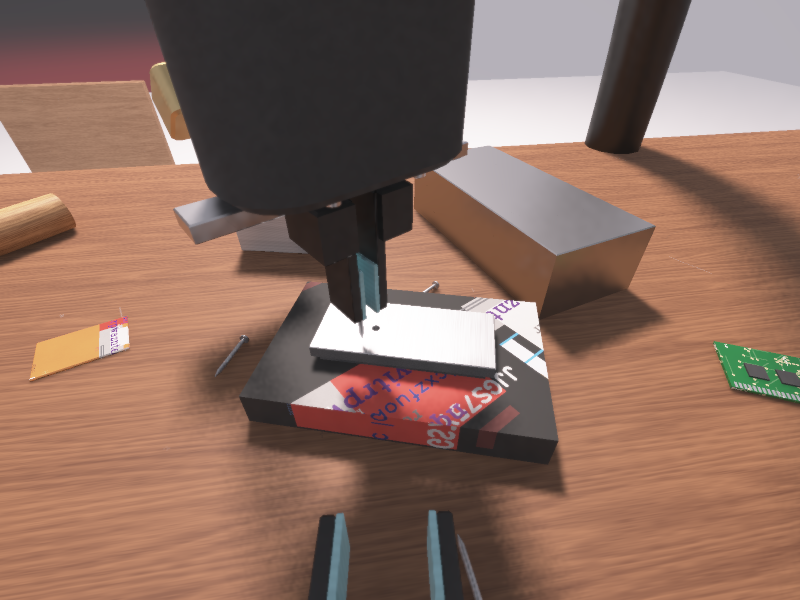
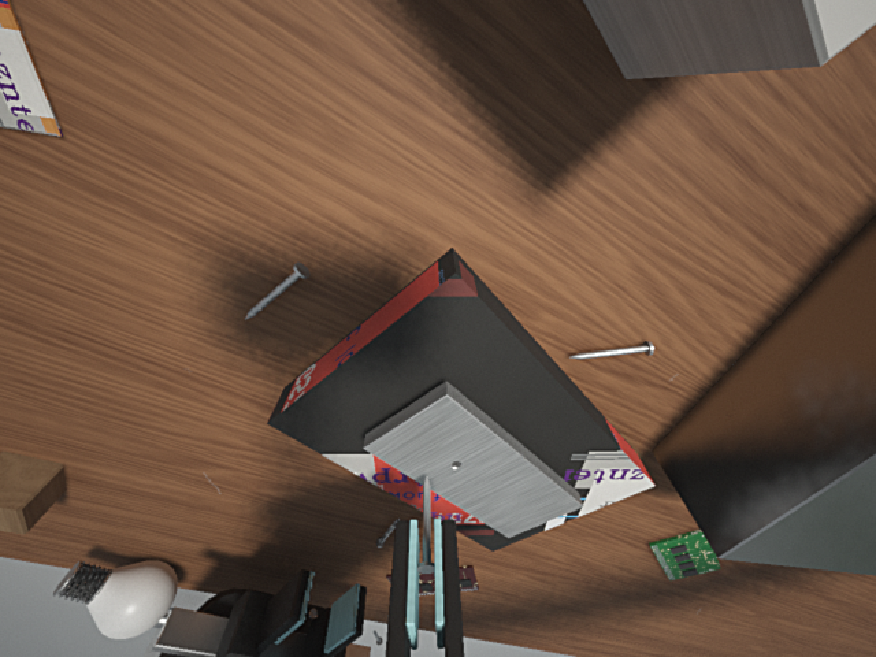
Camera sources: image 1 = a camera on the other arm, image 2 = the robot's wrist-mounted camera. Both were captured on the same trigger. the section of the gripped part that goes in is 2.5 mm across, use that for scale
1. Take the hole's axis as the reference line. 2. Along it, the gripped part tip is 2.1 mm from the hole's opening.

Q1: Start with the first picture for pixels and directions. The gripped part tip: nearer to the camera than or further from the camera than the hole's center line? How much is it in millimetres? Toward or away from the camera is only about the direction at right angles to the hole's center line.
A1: Nearer, 8.5 mm
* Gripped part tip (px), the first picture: (362, 338)
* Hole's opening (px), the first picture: (375, 328)
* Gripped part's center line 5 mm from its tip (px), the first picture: (361, 330)
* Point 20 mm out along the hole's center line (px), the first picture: (373, 296)
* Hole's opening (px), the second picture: (455, 465)
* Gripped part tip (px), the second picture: (426, 476)
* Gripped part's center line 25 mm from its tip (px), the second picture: (426, 552)
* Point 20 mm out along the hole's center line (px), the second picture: (460, 521)
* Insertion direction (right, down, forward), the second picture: [-0.02, -0.56, 0.83]
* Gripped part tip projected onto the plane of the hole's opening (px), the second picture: (426, 471)
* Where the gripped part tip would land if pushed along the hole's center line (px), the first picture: (362, 341)
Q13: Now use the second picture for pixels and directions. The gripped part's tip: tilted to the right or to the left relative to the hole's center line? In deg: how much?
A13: 0°
